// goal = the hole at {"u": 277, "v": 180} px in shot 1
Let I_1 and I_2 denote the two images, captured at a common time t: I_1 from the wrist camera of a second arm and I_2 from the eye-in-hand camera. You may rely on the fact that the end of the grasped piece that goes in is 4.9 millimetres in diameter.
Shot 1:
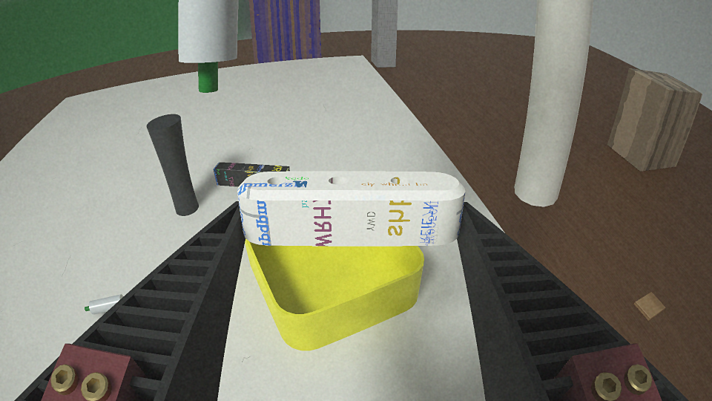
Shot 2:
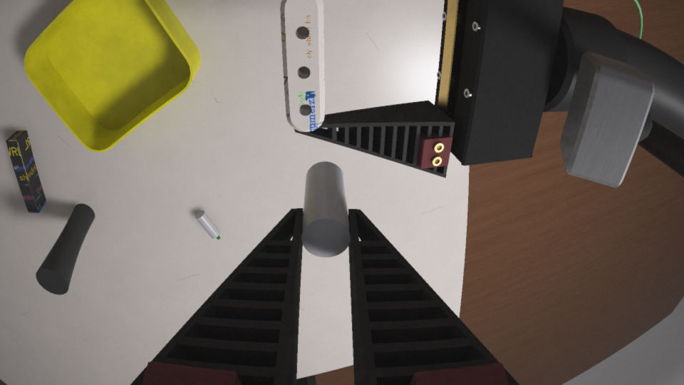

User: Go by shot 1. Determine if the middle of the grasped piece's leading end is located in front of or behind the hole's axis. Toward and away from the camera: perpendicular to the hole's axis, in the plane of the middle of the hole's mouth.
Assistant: in front
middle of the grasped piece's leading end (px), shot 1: (208, 90)
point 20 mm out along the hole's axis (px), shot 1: (272, 110)
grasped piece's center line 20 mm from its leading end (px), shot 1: (208, 8)
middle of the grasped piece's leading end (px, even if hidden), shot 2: (324, 169)
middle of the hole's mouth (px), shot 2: (305, 110)
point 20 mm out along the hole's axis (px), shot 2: (302, 129)
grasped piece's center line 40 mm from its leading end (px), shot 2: (325, 229)
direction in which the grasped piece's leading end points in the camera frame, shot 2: [-0.05, -0.51, 0.86]
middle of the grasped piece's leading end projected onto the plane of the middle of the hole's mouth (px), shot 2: (325, 138)
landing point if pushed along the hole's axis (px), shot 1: (221, 193)
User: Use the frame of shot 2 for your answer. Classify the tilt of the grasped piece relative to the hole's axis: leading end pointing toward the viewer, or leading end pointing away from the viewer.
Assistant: away
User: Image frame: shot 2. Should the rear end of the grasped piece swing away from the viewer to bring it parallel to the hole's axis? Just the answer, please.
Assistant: yes
